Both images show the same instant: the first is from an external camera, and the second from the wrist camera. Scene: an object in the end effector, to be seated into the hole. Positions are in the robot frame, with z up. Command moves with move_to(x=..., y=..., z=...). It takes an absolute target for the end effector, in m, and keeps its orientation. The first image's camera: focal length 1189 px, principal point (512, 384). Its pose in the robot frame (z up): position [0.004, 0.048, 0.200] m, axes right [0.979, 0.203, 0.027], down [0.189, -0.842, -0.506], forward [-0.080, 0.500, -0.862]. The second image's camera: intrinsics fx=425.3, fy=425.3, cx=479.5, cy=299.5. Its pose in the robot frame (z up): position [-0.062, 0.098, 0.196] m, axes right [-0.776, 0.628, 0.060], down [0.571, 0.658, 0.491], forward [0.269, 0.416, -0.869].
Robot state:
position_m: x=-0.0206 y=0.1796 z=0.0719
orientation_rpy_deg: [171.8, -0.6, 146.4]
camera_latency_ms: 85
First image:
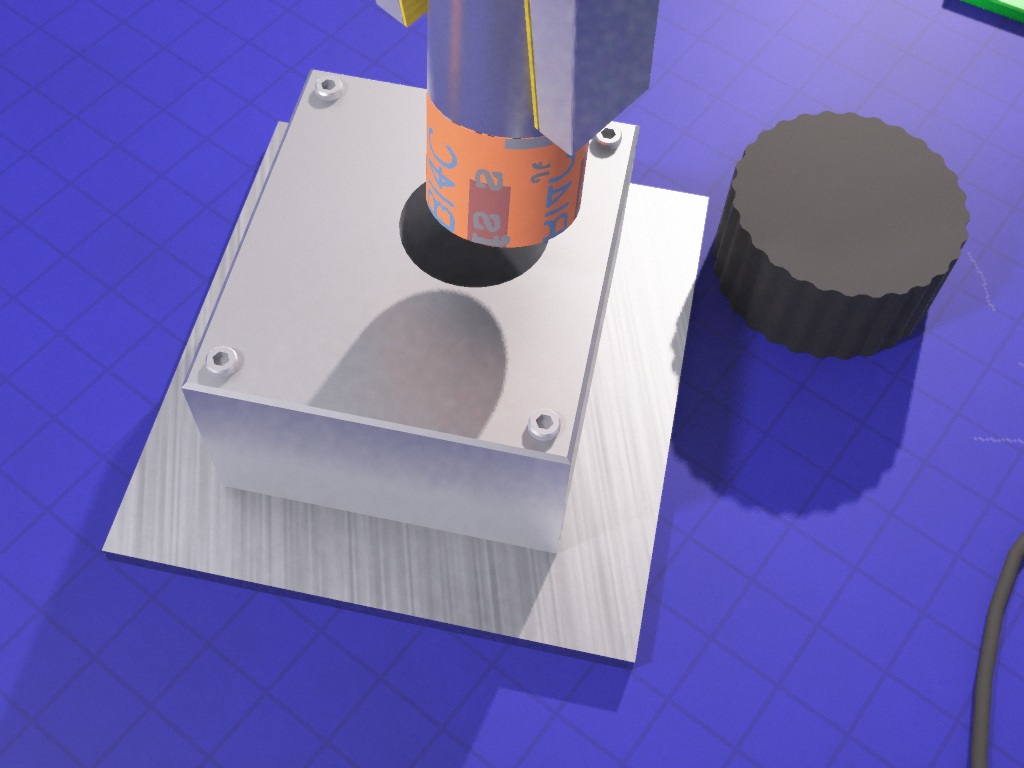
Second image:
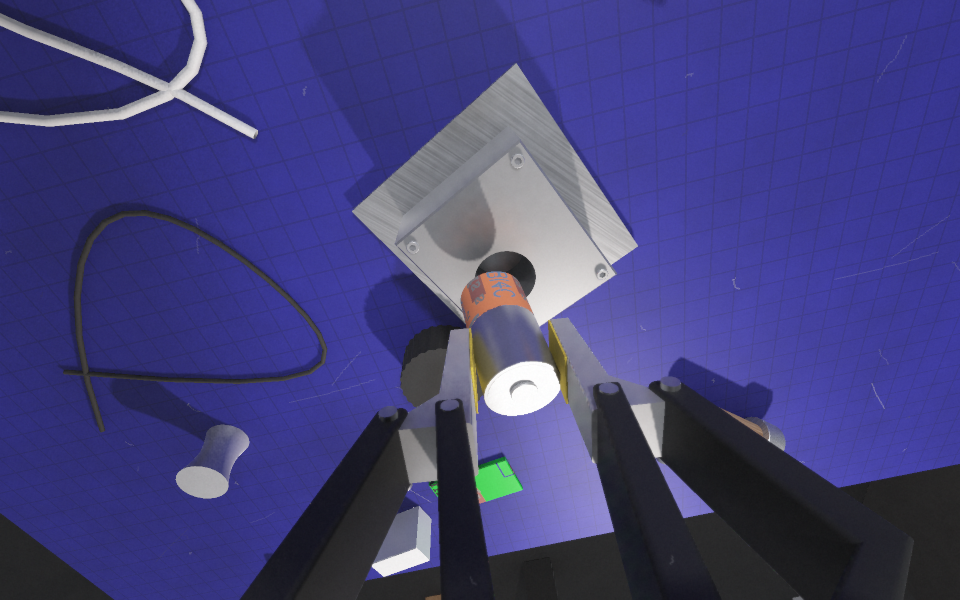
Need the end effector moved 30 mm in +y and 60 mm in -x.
move_to(x=-0.0806, y=0.2096, z=0.0719)
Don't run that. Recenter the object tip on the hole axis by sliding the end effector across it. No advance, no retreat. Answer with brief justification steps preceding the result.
Now at x=-0.0206 y=0.1796 z=0.0719
Move by x=-0.0059 y=0.0044 z=0.0000
x: -0.0206 - 0.0059 = -0.0265
y: 0.1796 + 0.0044 = 0.1840
z: 0.0719 + 0.0000 = 0.0719
So: move_to(x=-0.0265, y=0.1840, z=0.0719)
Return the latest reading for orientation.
[171.8, -0.6, 146.4]
